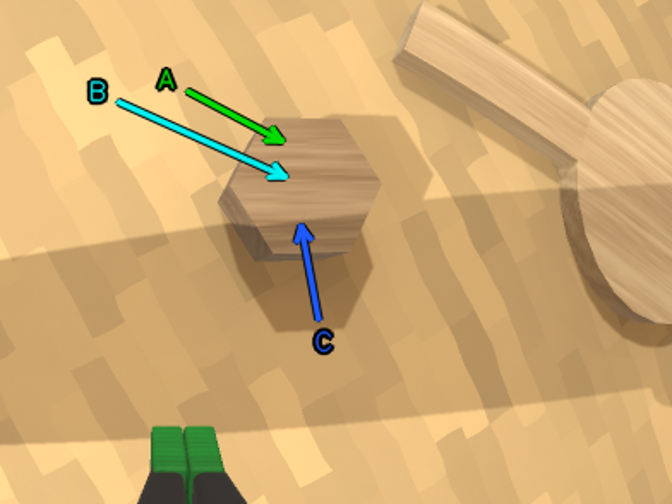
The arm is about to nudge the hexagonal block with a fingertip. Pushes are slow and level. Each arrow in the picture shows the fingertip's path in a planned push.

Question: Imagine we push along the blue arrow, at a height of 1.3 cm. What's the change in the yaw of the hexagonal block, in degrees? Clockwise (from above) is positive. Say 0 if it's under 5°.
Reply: 0
